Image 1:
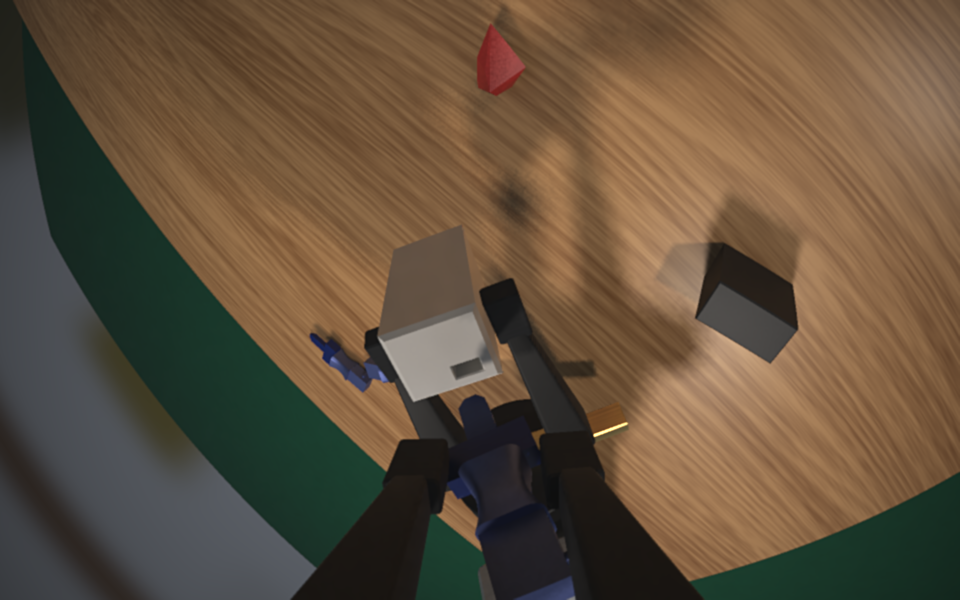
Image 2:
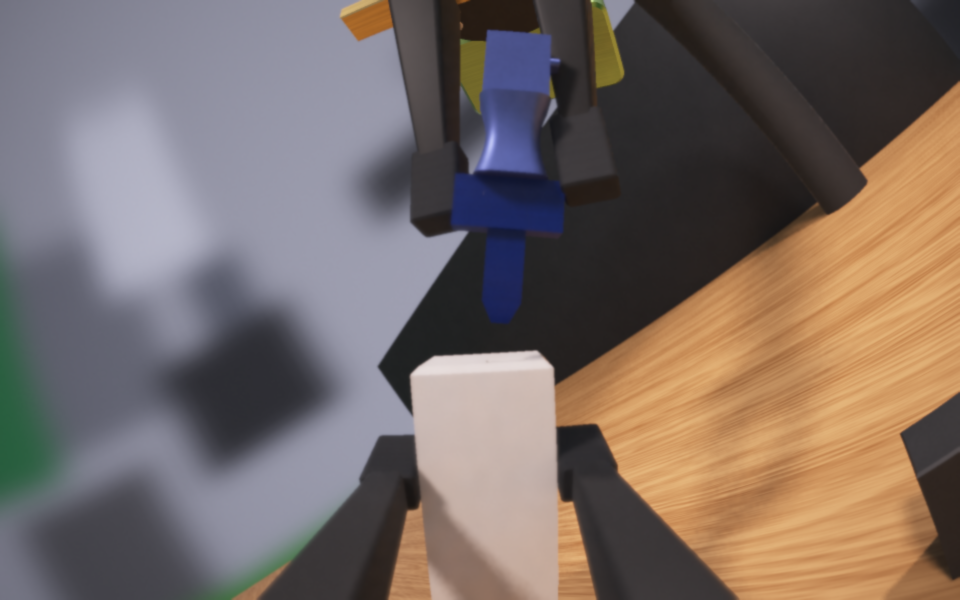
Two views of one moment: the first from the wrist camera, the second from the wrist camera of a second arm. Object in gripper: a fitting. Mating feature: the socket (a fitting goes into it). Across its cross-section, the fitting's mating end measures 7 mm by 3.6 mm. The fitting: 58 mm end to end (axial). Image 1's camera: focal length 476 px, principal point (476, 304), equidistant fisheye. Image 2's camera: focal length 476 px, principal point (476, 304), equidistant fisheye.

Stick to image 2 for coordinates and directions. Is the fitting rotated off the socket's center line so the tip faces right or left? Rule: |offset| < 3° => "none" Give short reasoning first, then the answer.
Tip at (499, 322)
50 mm back along its center line: (516, 74)
If it were straight, that would be at (482, 73)
The difference has a component of 33.3 px right
At about 4.95 px/mm, that's 33.3 / 4.95 = 6.7 mm
Its rear end leans asin(6.7 / 50) = 8° that way, so its tip points left
Answer: left

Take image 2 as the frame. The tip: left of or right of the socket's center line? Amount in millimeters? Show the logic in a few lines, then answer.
Tip at (499, 322), socket at (507, 359)
Gap along the axis ≈ 7.3 mm
Pushed straight in, it lands at (501, 362)
Its miss has a component of 6.0 px left
Scale that way ≈ 5.29 px/mm
Offset = 6.0 / 5.29 = 1.1 mm
Answer: 1.1 mm left

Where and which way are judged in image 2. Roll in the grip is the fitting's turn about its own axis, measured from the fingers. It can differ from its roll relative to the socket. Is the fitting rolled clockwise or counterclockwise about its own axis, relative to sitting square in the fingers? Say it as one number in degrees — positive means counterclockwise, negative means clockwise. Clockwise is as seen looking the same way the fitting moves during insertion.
17

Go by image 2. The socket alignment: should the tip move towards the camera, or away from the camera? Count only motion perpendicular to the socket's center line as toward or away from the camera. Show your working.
Image 2: tip at (499, 322), socket at (507, 359)
Image 1: tip at (470, 398), socket at (467, 368)
Let g be the gap along the axis, d the offset away from image 2's camera, and s the offset to the right in image 2
s ≈ -1.1 mm
In image 2 it looks 6.9 mm out along the axis: 0.99 g + 0.1 d = 6.9
In image 1 it looks 7.7 mm out along the axis: 0.59 g - 0.78 d - 0.2 s = 7.7
Solving: g = 7.4 mm, d = -4.0 mm
Answer: away

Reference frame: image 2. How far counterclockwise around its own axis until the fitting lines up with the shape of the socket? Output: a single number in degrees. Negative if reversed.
-2
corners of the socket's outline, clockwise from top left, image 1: (451, 367), (478, 357), (483, 369), (456, 378)
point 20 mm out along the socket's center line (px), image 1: (473, 420)
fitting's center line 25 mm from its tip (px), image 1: (494, 467)
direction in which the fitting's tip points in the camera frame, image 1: [-0.21, -0.42, 0.88]
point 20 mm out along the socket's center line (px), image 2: (501, 256)
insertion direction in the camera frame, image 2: [0.06, 1.00, -0.02]
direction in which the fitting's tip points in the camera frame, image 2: [-0.08, 1.00, -0.02]
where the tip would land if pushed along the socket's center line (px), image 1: (468, 381)
